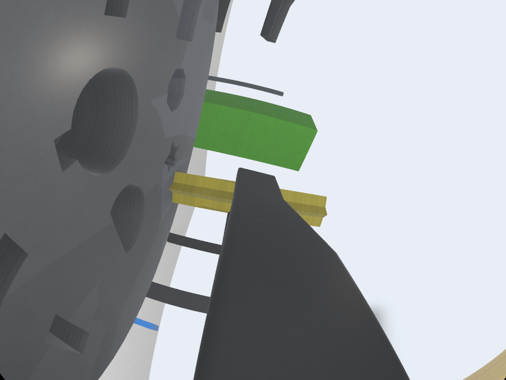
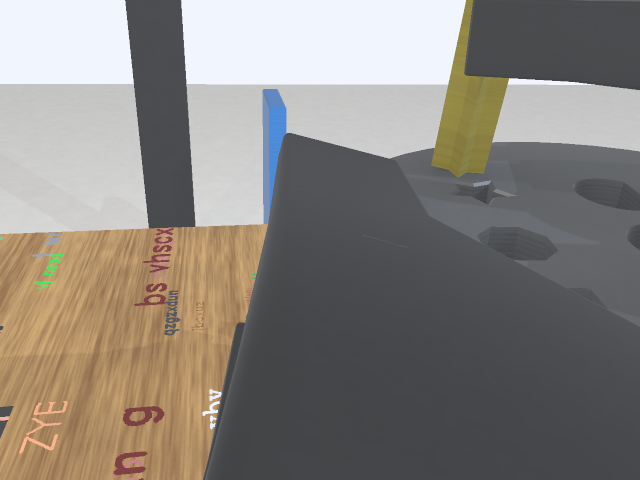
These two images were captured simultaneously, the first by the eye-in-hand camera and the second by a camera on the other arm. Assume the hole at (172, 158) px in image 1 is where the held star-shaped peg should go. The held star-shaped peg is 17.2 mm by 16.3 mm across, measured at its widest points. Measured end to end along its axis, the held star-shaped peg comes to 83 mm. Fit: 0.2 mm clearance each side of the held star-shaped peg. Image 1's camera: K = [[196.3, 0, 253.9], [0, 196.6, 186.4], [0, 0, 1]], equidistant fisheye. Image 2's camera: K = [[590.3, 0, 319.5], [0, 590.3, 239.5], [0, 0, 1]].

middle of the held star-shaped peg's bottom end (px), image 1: (175, 186)
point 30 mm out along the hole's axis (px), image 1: (230, 171)
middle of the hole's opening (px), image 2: (478, 190)
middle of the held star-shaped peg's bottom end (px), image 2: (457, 165)
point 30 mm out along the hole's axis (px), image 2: (495, 91)
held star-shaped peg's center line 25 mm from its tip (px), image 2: (474, 92)
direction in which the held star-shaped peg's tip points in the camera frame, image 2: [-0.09, 0.84, 0.54]
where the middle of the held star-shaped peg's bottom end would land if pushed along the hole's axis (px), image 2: (456, 168)
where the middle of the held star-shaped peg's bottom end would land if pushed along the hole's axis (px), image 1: (174, 186)
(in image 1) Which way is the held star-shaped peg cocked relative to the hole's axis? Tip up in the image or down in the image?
down
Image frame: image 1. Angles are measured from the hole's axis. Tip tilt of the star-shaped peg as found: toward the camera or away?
As found, the tip is tilted 6.0° away from the camera.
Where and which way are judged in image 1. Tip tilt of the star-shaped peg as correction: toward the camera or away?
As correction, the tip should be tilted 6.0° toward the camera.
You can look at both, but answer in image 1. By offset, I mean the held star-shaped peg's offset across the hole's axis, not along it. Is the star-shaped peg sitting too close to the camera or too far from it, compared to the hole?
Too far
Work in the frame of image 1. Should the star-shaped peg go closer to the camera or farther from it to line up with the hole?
Closer
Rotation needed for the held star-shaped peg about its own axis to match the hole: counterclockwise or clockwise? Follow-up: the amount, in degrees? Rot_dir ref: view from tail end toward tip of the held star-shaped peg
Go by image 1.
counterclockwise, 10.9°
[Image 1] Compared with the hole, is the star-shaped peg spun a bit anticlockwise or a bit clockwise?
clockwise
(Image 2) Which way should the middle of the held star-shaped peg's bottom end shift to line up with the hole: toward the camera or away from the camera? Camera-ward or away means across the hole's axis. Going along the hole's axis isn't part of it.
toward
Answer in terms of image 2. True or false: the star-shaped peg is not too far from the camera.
False
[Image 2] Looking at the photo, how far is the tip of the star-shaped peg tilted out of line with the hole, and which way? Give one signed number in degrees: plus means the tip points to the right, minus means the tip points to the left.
-4.6°
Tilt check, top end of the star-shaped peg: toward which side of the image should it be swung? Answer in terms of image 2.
Left
